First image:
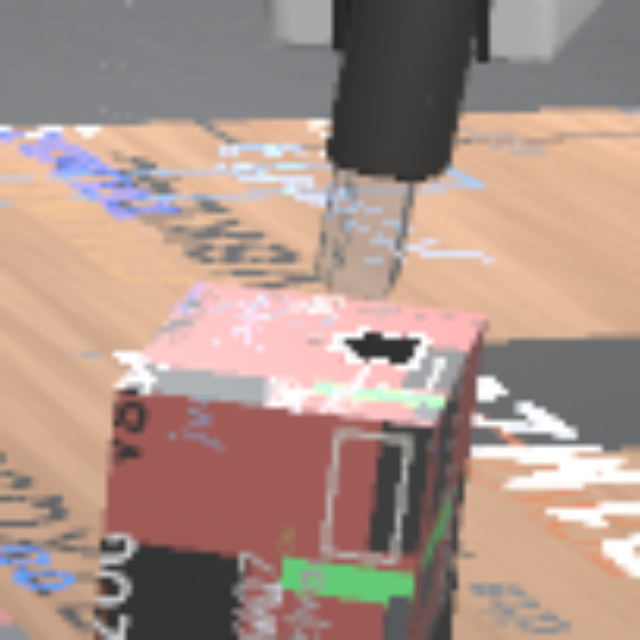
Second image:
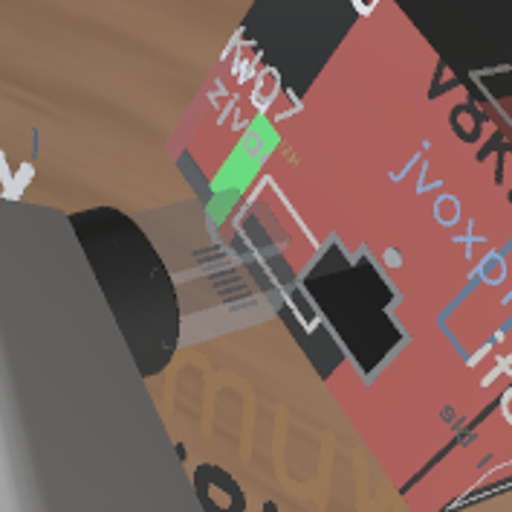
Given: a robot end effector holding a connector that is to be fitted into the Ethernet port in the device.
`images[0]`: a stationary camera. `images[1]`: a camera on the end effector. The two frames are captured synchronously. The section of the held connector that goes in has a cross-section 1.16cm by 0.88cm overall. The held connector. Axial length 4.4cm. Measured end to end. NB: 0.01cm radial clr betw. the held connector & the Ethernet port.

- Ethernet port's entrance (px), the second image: (350, 308)
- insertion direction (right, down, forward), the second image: [0.86, -0.20, 0.48]
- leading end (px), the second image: (255, 252)
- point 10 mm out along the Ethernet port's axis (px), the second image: (276, 330)
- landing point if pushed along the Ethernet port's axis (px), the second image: (324, 234)
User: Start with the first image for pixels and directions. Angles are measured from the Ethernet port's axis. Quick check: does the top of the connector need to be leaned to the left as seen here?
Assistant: Yes.
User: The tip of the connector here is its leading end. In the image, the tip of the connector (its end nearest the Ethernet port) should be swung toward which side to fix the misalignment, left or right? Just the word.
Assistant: right
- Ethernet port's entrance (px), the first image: (387, 348)
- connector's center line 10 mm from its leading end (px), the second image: (173, 276)
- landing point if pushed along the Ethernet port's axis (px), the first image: (354, 361)
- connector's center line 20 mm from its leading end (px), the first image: (394, 120)
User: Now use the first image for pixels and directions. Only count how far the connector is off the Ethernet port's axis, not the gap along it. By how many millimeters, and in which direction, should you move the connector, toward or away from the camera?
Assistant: 6.8 mm away from the camera
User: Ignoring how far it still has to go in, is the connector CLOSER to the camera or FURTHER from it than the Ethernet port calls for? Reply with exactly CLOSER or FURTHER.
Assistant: CLOSER
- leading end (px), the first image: (362, 285)
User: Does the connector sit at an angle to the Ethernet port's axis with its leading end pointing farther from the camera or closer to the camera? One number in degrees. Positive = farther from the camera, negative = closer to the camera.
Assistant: 1
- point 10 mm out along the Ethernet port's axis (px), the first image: (397, 267)
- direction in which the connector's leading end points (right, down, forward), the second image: [0.88, -0.23, 0.42]
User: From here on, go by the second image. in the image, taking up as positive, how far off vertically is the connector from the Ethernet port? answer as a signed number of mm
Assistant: +7.7 mm
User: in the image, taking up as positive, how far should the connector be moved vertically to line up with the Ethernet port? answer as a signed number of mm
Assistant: -7.7 mm
